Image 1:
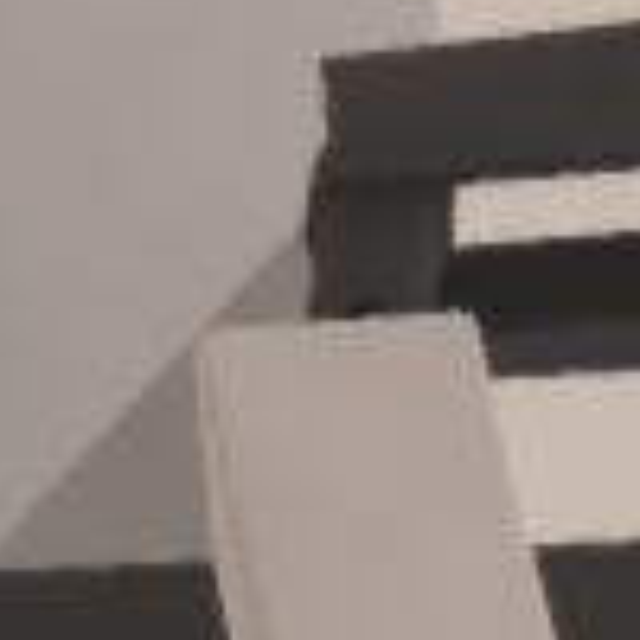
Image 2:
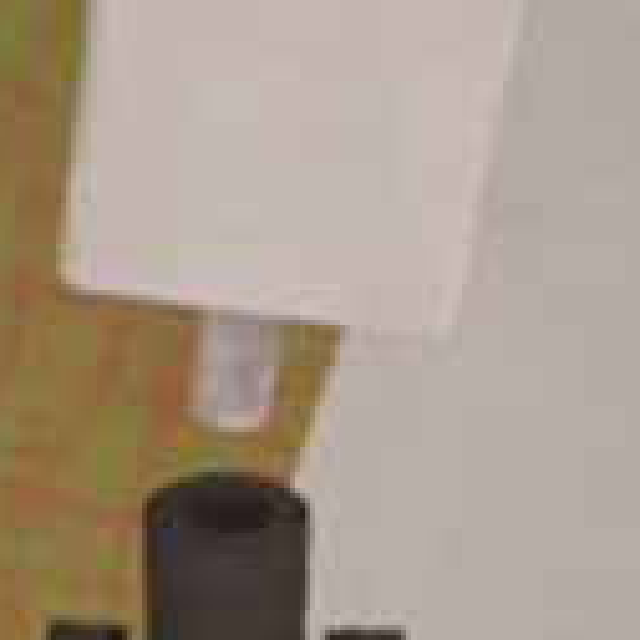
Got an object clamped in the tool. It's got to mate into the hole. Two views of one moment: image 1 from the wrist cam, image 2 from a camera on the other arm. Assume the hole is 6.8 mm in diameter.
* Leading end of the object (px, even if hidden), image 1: (323, 371)
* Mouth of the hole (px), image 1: (369, 333)
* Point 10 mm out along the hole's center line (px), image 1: (363, 392)
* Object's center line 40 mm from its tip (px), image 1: (372, 587)
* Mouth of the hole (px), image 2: (227, 511)
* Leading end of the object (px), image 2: (228, 408)
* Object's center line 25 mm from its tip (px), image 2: (280, 88)
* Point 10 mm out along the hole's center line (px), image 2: (228, 388)
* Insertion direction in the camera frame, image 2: [-0.02, 0.81, 0.59]
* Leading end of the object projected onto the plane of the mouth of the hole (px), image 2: (227, 486)
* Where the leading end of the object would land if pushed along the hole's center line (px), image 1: (328, 333)
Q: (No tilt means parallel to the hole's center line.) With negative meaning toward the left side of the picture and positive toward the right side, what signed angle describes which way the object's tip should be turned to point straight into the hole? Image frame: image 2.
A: +7°
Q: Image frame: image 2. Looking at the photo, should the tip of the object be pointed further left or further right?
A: It should be pointed further right.
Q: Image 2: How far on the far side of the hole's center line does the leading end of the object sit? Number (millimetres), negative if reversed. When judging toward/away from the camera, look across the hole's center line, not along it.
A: 4.1
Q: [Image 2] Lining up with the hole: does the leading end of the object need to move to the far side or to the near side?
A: Near side
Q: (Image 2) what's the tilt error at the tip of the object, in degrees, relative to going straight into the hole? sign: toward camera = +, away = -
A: -10°
